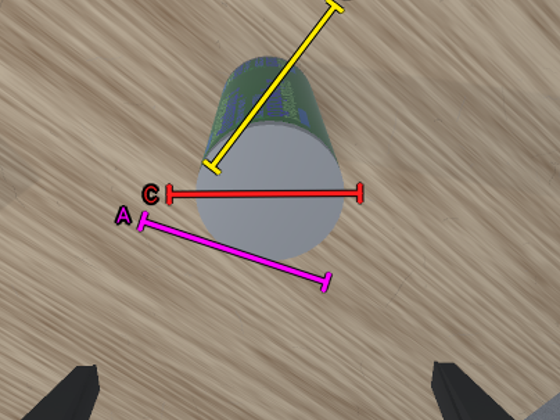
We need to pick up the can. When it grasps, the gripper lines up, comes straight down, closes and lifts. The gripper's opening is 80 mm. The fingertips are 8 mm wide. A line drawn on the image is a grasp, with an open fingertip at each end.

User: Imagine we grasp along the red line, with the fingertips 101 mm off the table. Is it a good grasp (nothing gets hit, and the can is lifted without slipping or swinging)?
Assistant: Yes.
